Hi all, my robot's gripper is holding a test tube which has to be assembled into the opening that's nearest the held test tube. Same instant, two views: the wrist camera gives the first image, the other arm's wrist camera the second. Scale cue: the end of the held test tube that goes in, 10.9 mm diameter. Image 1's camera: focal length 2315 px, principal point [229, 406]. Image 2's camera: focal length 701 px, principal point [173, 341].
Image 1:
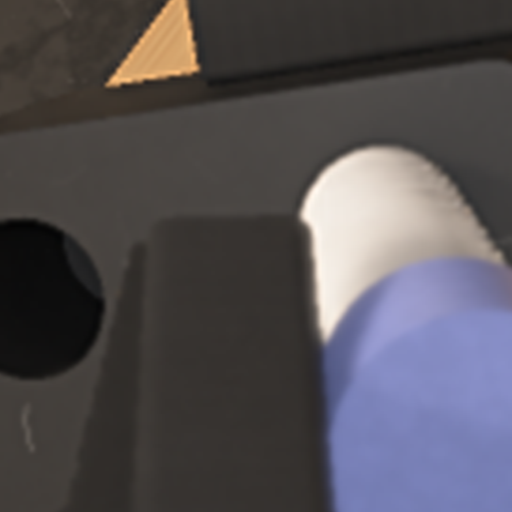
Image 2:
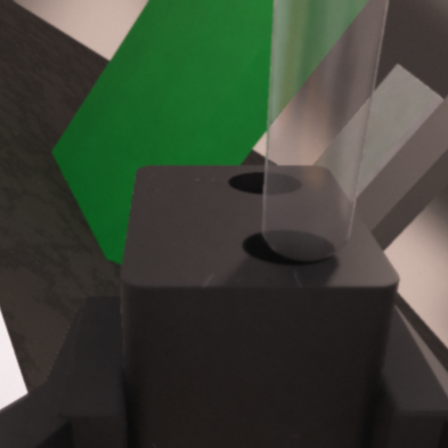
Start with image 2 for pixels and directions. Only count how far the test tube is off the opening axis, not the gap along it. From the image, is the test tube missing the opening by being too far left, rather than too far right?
No
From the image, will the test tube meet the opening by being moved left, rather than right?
Yes
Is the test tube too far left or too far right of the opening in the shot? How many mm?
Right, 2.0 mm
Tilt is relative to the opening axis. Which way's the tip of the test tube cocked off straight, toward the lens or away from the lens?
Away
